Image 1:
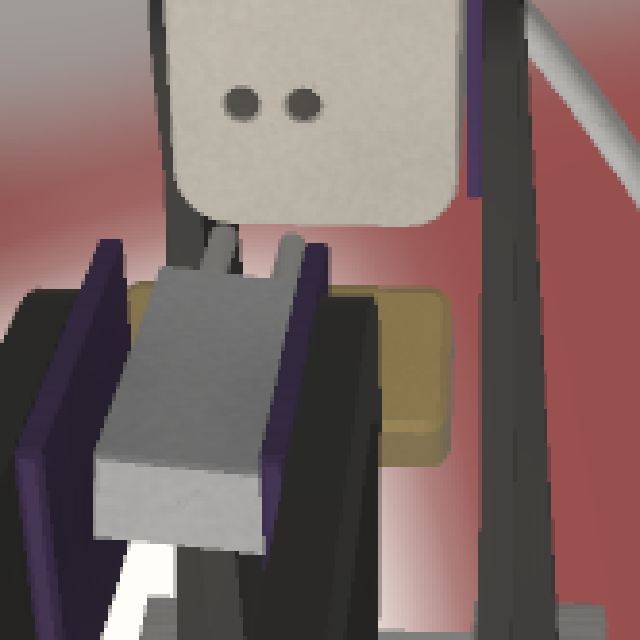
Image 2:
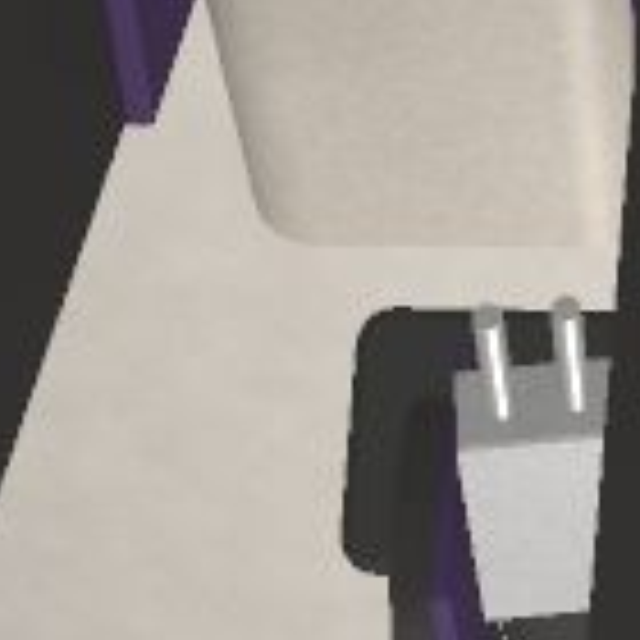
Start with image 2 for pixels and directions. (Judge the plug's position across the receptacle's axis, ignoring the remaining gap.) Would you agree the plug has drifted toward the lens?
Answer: Yes

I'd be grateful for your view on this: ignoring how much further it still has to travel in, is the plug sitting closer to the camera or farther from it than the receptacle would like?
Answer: closer

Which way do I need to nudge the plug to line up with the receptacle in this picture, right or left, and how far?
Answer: Right, 1.5 mm
